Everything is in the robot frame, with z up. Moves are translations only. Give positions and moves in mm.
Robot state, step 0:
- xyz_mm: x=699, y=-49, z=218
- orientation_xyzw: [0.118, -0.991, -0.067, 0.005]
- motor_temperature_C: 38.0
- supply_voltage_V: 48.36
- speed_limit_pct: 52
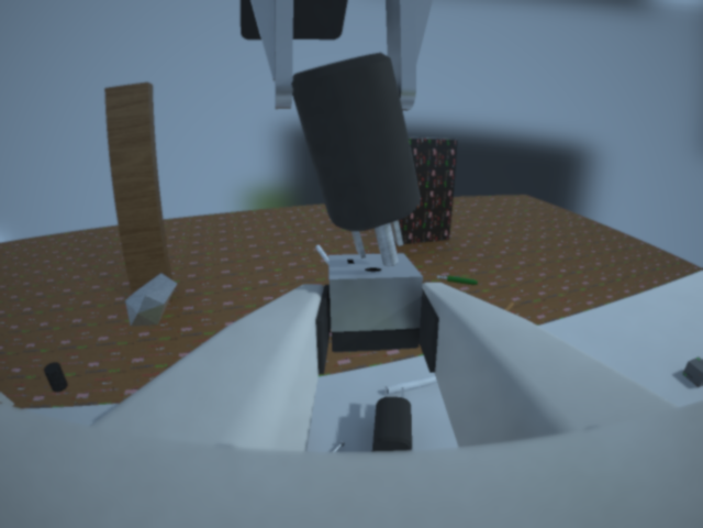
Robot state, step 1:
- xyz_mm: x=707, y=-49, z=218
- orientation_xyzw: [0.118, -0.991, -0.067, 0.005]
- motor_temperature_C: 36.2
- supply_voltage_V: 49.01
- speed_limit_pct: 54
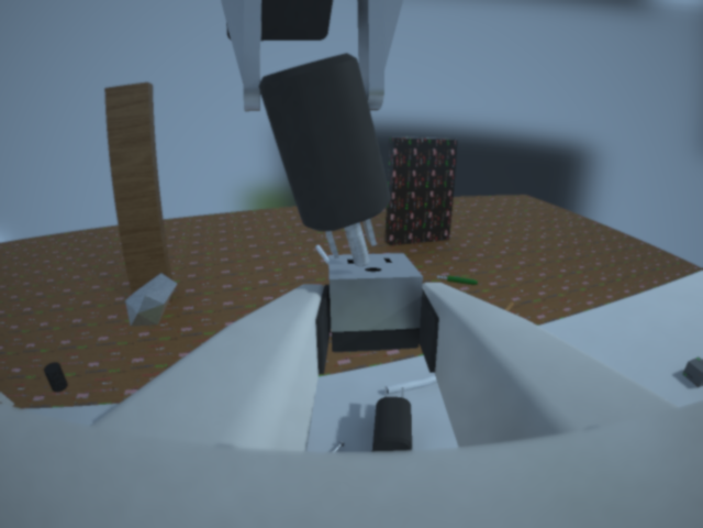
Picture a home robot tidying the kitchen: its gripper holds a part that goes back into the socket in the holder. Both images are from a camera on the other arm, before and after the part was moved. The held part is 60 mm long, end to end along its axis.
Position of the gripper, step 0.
x=699, y=-49, z=218
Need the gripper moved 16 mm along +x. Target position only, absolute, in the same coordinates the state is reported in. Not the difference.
x=723, y=-49, z=218
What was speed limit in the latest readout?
54%
